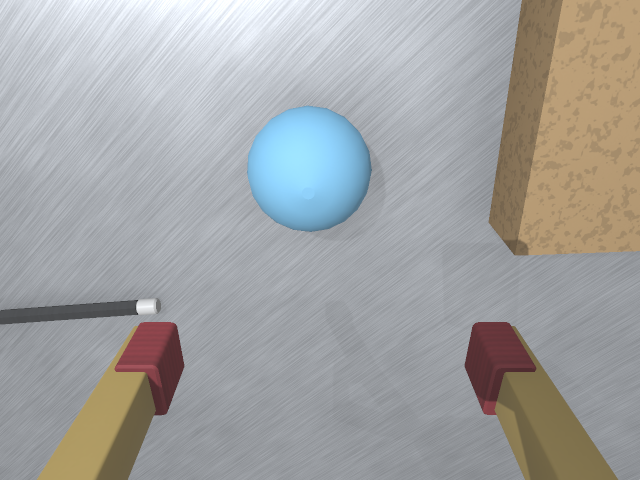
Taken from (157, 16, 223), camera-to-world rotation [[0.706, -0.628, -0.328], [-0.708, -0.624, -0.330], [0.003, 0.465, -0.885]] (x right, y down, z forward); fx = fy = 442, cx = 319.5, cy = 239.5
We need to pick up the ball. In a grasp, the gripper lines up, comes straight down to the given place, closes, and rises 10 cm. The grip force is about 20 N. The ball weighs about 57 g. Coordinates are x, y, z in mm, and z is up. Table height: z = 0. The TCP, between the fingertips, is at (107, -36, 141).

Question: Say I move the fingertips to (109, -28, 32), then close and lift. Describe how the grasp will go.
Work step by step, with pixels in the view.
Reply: Open fingertips: (235, 169) and (388, 169)
Their height above the table: 32 mm
Way in: clear.
The fingers overlap it by 25 mm from their tips.
Width at the pads: 55 mm
Once gripped, the pads press on it about 10° from head-on.
Weight: about 57 g
Center of mass: (309, 170), 2 mm horizontally from the middle of where it's gripped
The pads can hold that.
Answer: It's held firmly, and lifts cleanly.
